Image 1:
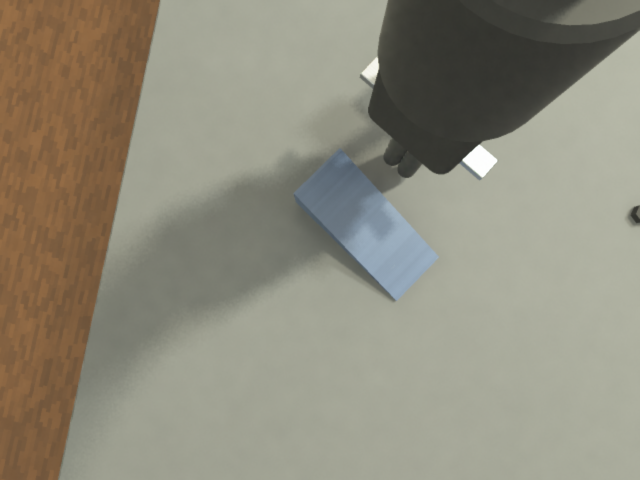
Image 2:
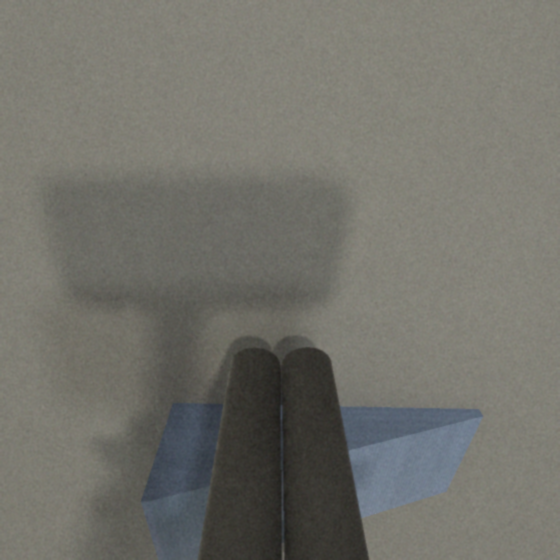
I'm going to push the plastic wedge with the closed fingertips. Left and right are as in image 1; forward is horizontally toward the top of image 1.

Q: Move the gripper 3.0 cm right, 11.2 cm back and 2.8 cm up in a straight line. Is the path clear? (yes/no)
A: yes
